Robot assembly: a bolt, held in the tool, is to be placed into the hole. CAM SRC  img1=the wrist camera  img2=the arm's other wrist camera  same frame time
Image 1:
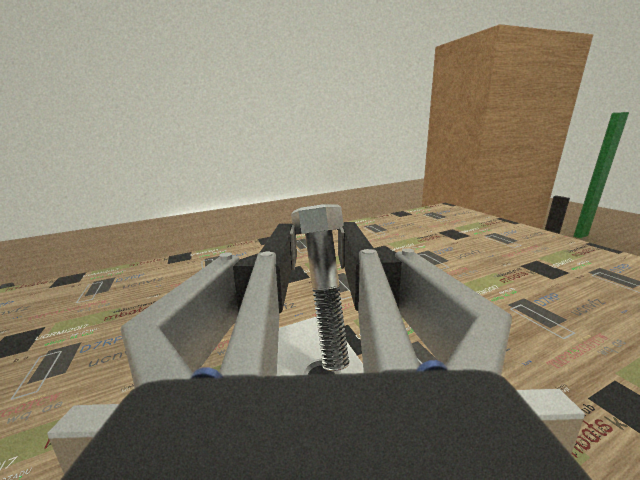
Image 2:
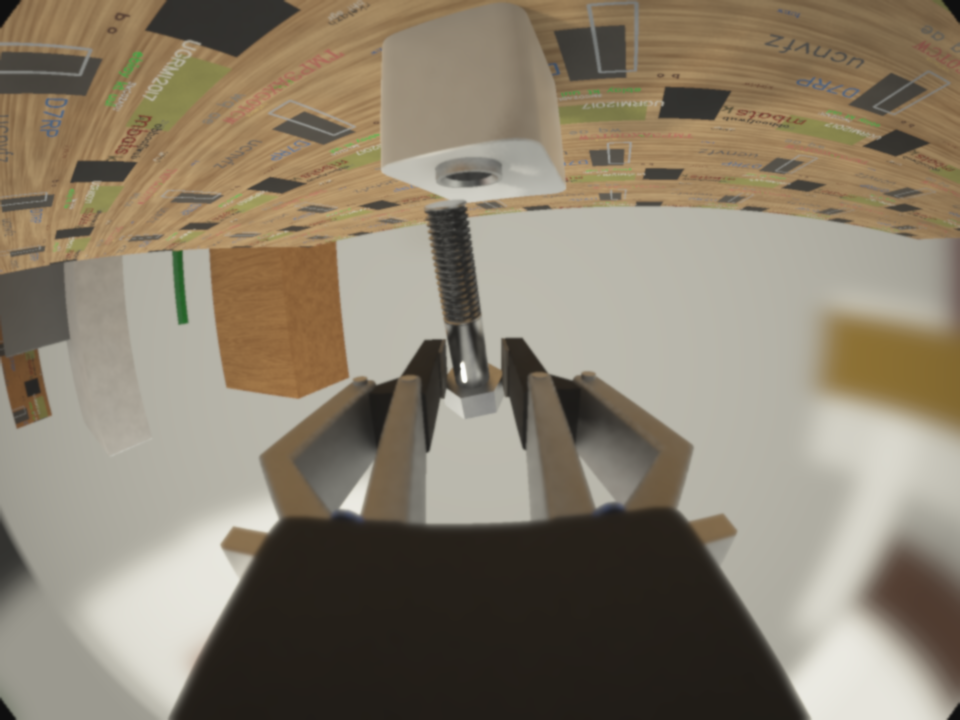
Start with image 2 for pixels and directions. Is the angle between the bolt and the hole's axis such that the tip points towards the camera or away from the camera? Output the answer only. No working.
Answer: towards

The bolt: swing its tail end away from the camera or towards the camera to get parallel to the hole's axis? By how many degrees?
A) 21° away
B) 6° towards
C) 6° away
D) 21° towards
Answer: D

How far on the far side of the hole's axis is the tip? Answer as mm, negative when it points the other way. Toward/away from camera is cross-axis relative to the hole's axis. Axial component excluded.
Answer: -2

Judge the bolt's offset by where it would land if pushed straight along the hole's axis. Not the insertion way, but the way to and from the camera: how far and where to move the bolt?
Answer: 2 mm farther from the camera

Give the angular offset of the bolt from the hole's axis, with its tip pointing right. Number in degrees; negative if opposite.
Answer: -5

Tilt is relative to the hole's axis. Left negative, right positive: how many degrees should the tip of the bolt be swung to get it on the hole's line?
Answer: 5°
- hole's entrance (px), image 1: (321, 374)
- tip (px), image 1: (336, 364)
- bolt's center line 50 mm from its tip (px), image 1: (324, 278)
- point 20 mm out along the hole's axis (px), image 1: (319, 347)
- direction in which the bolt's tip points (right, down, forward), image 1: [0.13, 0.99, 0.02]
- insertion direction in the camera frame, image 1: [0.05, 0.92, 0.38]
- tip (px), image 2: (445, 203)
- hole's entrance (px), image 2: (469, 179)
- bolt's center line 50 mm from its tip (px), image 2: (464, 326)
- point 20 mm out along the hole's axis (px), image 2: (472, 232)
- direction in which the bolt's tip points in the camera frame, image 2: [-0.11, -0.82, -0.56]
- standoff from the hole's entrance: 9 mm
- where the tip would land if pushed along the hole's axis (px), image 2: (443, 179)
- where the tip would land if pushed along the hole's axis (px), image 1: (336, 376)
